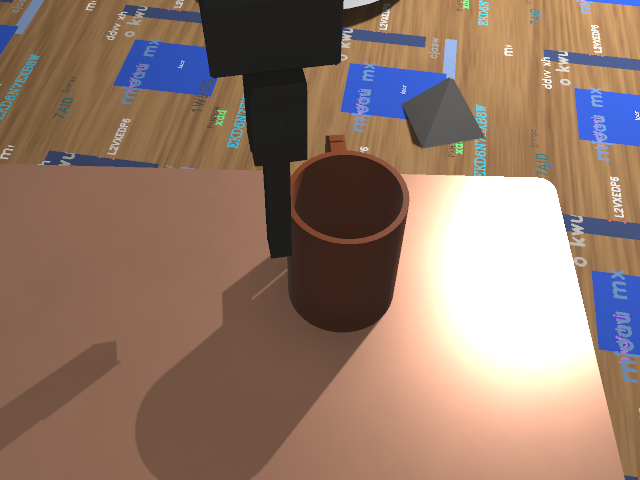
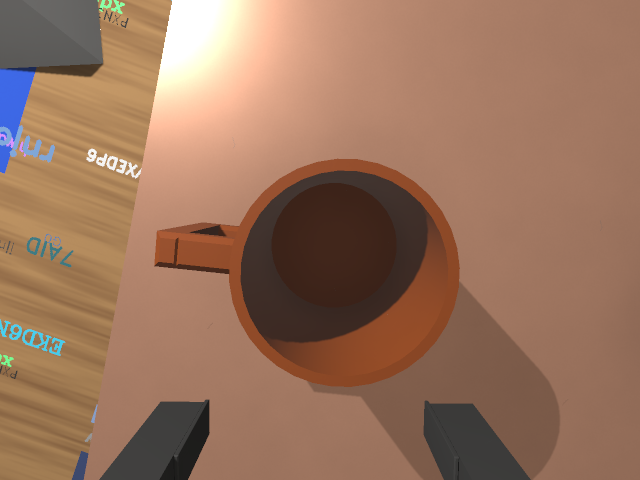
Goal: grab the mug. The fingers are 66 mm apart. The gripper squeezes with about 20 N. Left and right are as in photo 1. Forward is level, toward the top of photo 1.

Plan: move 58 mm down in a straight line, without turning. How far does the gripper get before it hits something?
All the way
